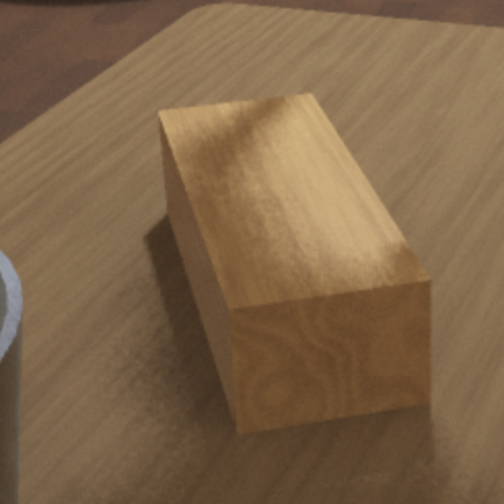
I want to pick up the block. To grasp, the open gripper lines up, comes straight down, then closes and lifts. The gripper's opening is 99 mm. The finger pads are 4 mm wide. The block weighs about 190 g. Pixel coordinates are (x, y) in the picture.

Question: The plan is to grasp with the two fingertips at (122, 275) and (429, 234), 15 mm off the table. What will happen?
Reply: It's held firmly, and lifts cleanly.
